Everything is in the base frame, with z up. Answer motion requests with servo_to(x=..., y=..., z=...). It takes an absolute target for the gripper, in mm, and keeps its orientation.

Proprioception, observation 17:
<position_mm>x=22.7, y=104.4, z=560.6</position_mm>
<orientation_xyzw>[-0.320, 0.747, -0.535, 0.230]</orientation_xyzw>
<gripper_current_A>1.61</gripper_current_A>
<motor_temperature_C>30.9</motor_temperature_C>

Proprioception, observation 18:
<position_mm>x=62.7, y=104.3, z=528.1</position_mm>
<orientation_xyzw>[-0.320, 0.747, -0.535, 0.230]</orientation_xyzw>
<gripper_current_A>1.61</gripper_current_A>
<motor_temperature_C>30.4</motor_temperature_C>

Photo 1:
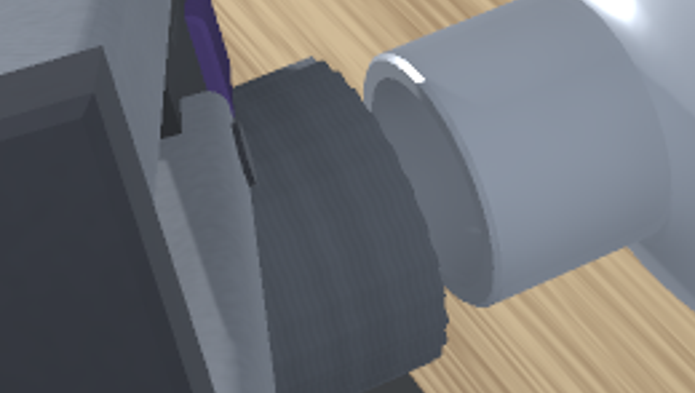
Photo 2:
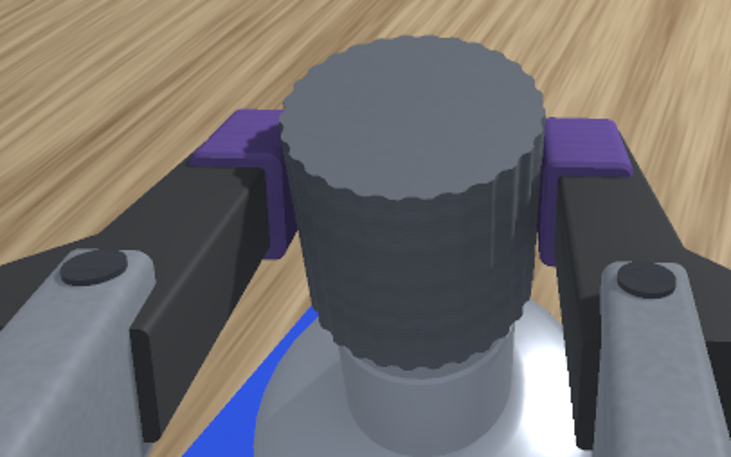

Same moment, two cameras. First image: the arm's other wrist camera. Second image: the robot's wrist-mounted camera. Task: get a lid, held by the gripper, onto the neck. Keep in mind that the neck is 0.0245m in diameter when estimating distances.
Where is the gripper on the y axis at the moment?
104.3
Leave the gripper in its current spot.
servo_to(x=62.7, y=104.3, z=528.1)
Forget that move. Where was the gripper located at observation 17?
x=22.7, y=104.4, z=560.6
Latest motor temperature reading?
30.4 C
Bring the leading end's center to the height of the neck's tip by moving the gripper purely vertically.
servo_to(x=62.7, y=104.3, z=522.0)
